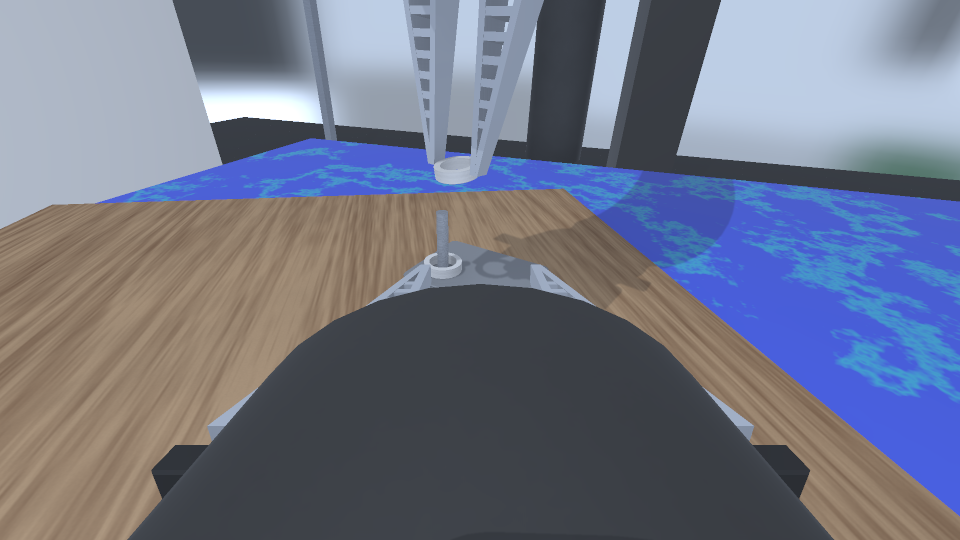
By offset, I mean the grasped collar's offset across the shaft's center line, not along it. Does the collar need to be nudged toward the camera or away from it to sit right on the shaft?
Away from it
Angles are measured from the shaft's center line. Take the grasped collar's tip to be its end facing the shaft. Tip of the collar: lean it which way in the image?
Left
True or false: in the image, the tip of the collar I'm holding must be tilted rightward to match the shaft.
False
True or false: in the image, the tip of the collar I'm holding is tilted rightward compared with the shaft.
True
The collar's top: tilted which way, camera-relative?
Toward the camera.
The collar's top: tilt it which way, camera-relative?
Away from the camera.
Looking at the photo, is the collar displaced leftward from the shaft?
No
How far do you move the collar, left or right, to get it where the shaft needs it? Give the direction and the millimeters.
8.1 mm left
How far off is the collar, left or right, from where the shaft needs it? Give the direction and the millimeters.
8.1 mm right
